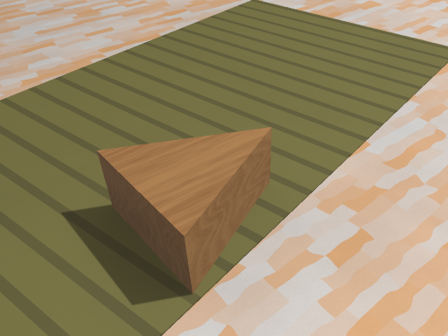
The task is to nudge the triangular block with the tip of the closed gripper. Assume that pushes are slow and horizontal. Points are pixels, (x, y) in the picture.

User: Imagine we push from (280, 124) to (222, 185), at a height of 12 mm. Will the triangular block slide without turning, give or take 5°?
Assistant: No.
